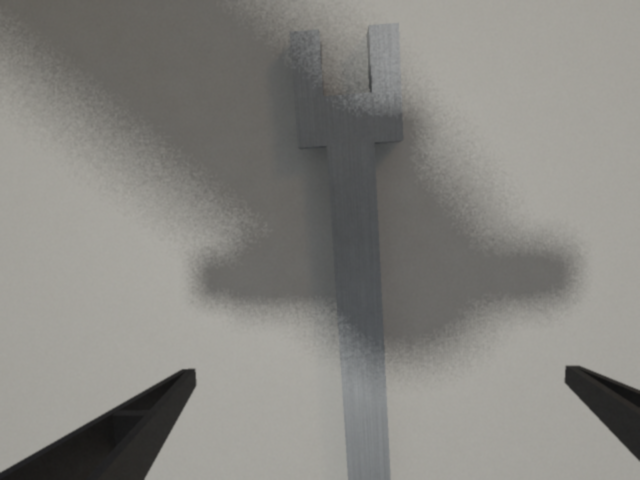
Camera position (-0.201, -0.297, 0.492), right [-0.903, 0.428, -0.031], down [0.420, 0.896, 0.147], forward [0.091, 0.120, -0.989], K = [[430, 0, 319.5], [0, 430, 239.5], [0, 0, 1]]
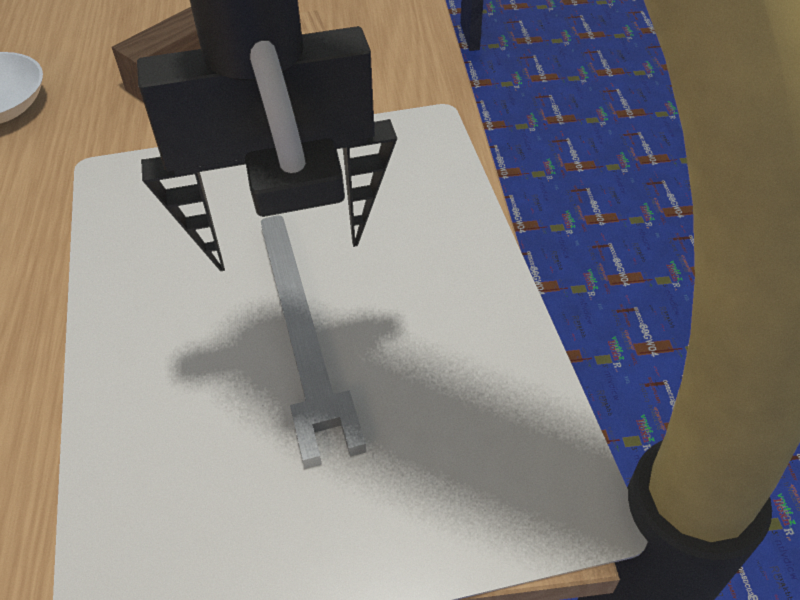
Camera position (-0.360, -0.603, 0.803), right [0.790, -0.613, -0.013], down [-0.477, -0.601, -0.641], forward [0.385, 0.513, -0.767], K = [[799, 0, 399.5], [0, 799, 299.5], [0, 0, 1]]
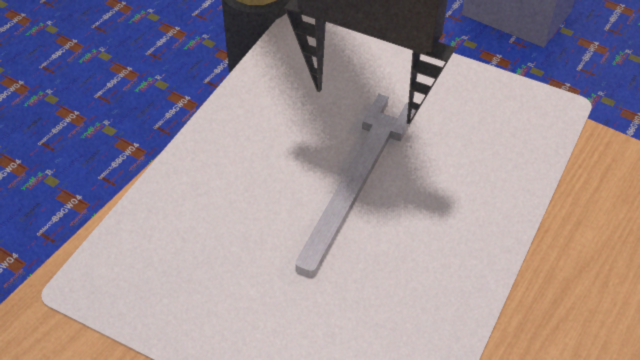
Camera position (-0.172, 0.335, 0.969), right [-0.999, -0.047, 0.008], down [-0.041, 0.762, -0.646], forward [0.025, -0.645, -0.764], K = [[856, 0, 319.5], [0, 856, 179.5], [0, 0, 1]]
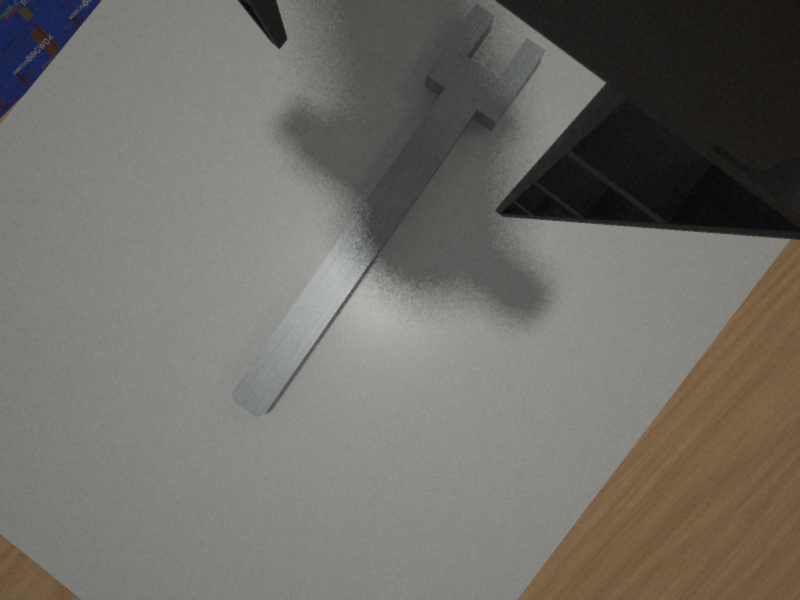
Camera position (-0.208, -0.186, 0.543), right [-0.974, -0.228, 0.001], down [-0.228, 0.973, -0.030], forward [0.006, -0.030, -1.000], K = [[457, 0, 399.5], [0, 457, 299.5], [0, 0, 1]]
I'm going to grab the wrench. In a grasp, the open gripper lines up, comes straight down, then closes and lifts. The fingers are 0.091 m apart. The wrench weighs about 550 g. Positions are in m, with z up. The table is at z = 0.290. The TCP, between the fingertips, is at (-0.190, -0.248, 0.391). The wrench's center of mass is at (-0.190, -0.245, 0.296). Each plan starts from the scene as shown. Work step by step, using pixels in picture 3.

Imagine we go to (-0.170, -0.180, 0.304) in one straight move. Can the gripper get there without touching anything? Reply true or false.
Path of the gripper's tip: (363, 106) to (337, 217)
Height above the table: 0.101 m to 0.014 m
Nothing is in the way.
Answer: true

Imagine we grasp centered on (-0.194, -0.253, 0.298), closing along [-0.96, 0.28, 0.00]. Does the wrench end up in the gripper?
Open fingertips: (321, 155) and (405, 177)
Their height above the table: 0.008 m
Way in: clear.
The fingers overlap it by 0.004 m from their tips.
Width at the pads: 0.020 m
Once gripped, the pads press on it about 5° from head-on.
Weight: about 550 g
Center of mass: (358, 172), 0.008 m horizontally from the middle of where it's gripped
The pads can hold that.
Answer: Yes

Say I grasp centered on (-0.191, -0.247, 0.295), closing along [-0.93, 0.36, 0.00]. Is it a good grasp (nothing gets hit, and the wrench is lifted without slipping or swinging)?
Open fingertips: (319, 158) and (400, 186)
Their height above the table: 0.005 m
Way in: clear.
The fingers overlap it by 0.007 m from their tips.
Width at the pads: 0.020 m
Once gripped, the pads press on it head-on.
Weight: about 550 g
Center of mass: (358, 172), 0.002 m horizontally from the middle of where it's gripped
The pads can hold that.
Answer: Yes

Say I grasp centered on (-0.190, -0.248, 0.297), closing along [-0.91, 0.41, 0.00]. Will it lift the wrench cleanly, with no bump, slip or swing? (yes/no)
Open fingertips: (320, 155) and (399, 186)
Their height above the table: 0.007 m
Way in: clear.
The fingers overlap it by 0.005 m from their tips.
Width at the pads: 0.020 m
Once gripped, the pads press on it head-on.
Weight: about 550 g
Center of mass: (358, 172), 0.002 m horizontally from the middle of where it's gripped
The pads can hold that.
Answer: yes

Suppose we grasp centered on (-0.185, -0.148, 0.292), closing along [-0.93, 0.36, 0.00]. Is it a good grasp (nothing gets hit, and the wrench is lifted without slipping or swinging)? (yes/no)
Open fingertips: (308, 235) and (395, 267)
Their height above the table: 0.002 m
Way in: clear.
The fingers overlap it by 0.010 m from their tips.
Width at the pads: 0.021 m
Once gripped, the pads press on it about 10° from head-on.
Weight: about 550 g
Center of mass: (358, 172), 0.092 m horizontally from the middle of where it's gripped
That's more twist than the pads can resist.
Answer: no

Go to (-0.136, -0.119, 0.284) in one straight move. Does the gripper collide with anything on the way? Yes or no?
Path of the gripper's tip: (363, 106) to (299, 279)
Height above the table: 0.101 m to -0.006 m
After 0.167 m, a finger hits the table at (348, 287).
Answer: Yes

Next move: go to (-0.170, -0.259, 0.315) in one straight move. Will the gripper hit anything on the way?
Path of the gripper's tip: (363, 106) to (340, 149)
Height above the table: 0.101 m to 0.025 m
Nothing is in the way.
Answer: No

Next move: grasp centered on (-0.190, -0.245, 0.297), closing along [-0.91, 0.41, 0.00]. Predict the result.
Open fingertips: (320, 157) and (399, 187)
Their height above the table: 0.007 m
Way in: clear.
The fingers overlap it by 0.005 m from their tips.
Width at the pads: 0.020 m
Once gripped, the pads press on it head-on.
Weight: about 550 g
Center of mass: (358, 172), 0.000 m horizontally from the middle of where it's gripped
The pads can hold that.
Answer: It's held firmly, and lifts cleanly.
